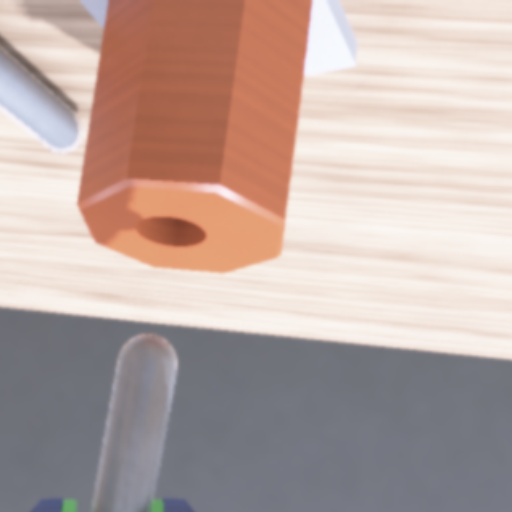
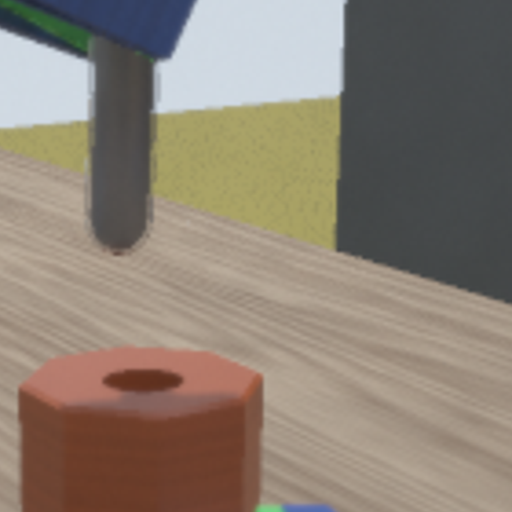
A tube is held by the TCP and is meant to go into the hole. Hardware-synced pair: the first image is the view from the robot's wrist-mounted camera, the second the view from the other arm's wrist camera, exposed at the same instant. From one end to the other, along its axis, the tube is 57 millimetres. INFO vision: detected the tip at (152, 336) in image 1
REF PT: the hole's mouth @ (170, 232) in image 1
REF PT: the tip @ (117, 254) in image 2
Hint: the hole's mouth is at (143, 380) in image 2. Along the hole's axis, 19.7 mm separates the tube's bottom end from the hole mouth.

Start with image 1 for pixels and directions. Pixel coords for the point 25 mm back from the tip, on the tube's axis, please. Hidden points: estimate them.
(125, 486)

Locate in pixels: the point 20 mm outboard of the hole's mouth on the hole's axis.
(154, 345)

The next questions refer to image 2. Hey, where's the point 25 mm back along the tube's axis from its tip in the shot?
(124, 79)

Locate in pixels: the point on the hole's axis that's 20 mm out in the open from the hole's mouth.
(143, 249)

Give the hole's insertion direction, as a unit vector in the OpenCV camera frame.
[0.03, 0.94, 0.34]

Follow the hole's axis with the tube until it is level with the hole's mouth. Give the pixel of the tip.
(117, 384)

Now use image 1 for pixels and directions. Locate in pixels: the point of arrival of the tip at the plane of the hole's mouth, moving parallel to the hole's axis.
(169, 221)

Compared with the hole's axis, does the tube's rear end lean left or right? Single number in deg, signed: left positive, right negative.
2

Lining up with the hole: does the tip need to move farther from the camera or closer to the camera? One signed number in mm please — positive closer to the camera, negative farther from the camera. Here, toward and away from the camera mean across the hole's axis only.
-4.3

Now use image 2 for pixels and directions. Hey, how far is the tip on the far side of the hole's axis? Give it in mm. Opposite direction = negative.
-2.1

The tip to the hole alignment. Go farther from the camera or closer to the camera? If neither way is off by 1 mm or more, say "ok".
Farther
